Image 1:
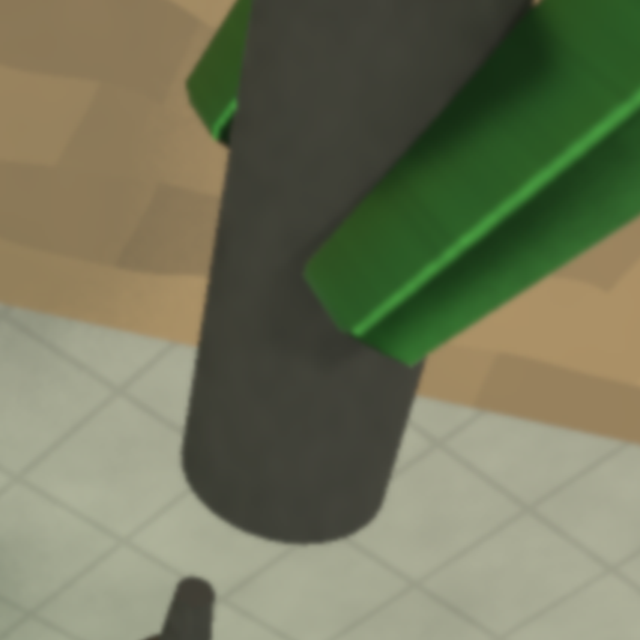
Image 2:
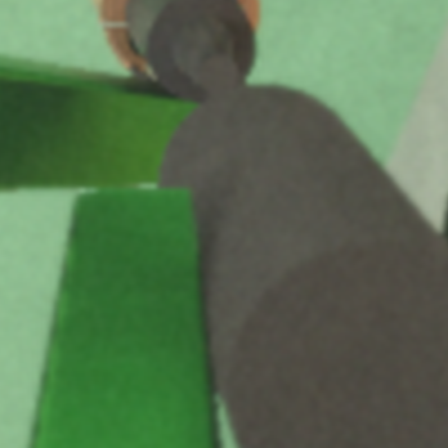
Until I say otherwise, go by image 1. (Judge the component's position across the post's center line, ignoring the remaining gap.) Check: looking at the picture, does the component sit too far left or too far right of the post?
Too far right

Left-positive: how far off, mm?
-4.0 mm

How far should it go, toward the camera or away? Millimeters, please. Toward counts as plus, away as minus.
+4.4 mm

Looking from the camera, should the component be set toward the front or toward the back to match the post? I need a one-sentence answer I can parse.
It should be set toward the front.

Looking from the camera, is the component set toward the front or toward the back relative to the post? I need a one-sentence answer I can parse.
It is set toward the back.
